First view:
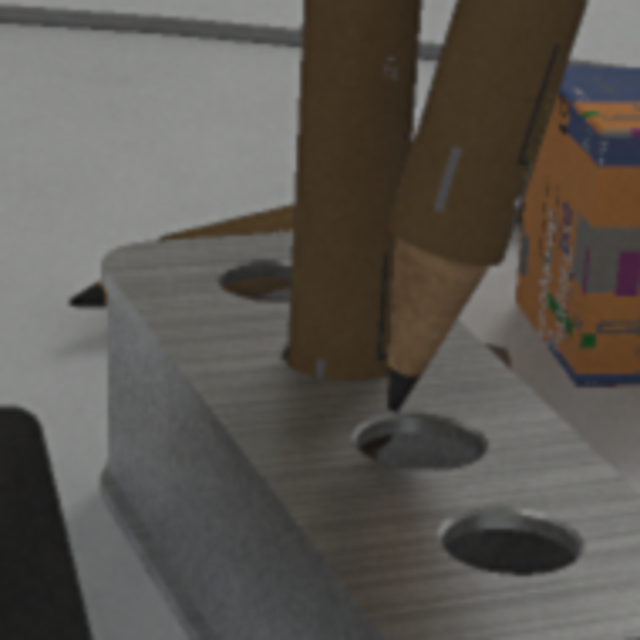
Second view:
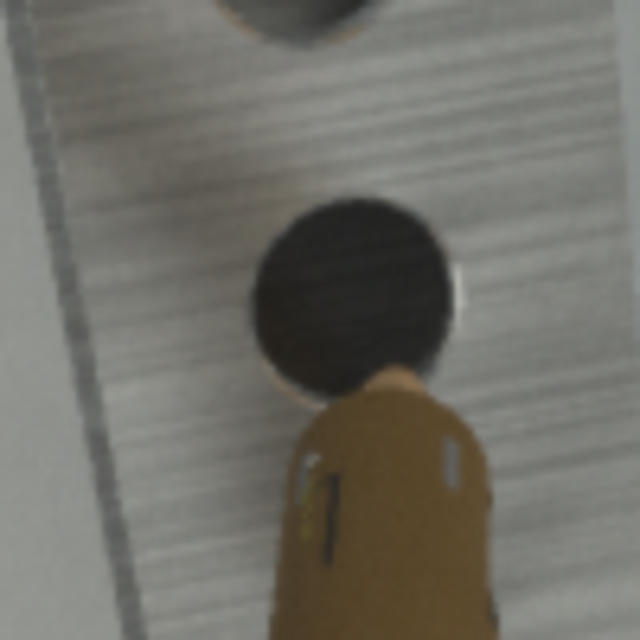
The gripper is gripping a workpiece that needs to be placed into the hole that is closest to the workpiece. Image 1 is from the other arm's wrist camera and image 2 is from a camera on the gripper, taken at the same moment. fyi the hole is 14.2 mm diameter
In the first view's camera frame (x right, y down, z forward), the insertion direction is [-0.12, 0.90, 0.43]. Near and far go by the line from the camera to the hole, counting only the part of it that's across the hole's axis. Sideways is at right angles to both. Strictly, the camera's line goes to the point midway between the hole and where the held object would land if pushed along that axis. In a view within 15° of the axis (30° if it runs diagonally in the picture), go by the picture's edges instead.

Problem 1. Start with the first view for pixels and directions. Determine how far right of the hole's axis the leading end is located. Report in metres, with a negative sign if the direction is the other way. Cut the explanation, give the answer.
-0.0033
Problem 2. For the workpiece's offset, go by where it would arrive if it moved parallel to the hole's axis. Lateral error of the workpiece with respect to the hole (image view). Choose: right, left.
Left
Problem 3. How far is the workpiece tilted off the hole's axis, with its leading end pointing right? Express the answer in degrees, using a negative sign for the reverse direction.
-13
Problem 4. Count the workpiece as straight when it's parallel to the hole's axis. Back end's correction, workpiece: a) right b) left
b
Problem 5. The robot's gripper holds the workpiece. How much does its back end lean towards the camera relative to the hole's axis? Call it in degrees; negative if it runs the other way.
-4
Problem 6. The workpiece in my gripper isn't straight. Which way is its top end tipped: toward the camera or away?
Away from the camera.
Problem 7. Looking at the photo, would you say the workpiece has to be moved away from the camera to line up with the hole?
No
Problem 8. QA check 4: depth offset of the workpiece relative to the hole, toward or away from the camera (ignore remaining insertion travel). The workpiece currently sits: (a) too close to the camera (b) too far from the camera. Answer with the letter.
b
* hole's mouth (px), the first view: [420, 440]
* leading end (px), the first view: [393, 409]
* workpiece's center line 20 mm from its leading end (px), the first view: [445, 244]
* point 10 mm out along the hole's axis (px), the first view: [427, 358]
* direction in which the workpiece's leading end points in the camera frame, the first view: [-0.33, 0.89, 0.33]
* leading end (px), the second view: [397, 367]
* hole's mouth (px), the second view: [355, 307]
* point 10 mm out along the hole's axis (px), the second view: [385, 361]
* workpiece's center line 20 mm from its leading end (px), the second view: [389, 485]
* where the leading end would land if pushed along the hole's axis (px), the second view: [390, 355]
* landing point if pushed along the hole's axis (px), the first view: [391, 429]
